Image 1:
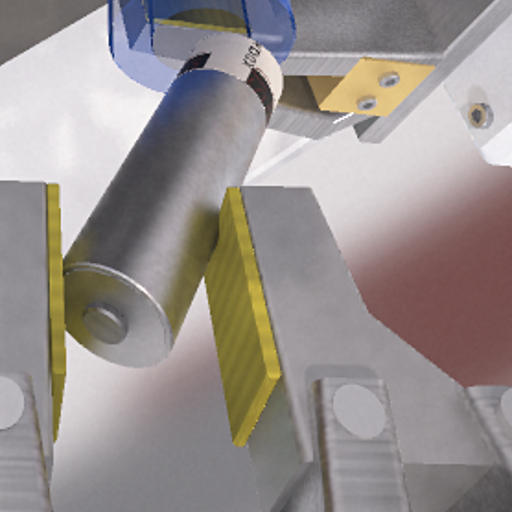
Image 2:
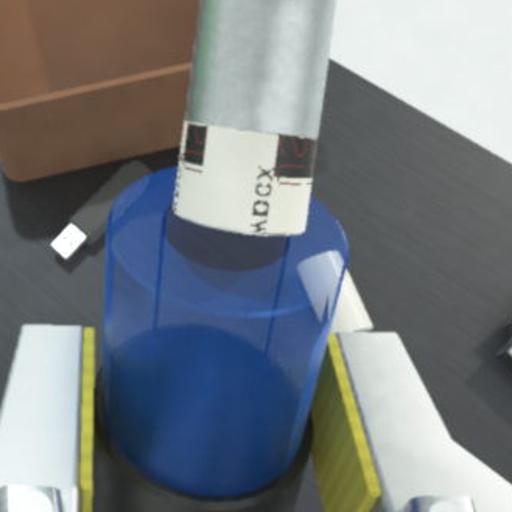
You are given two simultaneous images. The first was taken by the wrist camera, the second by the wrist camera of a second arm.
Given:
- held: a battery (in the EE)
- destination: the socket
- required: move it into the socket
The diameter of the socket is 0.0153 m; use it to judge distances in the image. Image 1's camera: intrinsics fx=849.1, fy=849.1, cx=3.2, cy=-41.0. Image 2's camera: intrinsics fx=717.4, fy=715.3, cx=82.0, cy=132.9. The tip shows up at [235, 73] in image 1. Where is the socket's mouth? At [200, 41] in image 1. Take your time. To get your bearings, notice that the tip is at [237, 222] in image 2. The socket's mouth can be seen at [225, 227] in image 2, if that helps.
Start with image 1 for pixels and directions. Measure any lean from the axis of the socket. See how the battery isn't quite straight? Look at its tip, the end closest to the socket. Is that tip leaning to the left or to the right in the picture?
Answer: Right

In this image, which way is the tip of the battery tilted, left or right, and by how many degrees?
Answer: Right, 21 degrees

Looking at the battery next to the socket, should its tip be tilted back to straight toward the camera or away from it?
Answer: Its tip should be tilted back toward the camera.

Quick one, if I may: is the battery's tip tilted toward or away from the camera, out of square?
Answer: Away

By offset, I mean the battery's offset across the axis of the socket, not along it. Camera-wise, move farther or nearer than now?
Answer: Nearer
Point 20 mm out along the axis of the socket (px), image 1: [215, 151]
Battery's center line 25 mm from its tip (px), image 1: [182, 174]
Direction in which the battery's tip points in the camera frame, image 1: [0.48, -0.42, 0.77]
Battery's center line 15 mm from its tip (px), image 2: [255, 87]
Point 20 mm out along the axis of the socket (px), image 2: [246, 79]
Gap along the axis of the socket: 4.9 mm
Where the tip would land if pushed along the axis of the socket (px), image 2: [232, 255]
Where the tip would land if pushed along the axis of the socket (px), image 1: [231, 48]

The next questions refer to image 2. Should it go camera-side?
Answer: No.

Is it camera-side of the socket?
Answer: Yes.
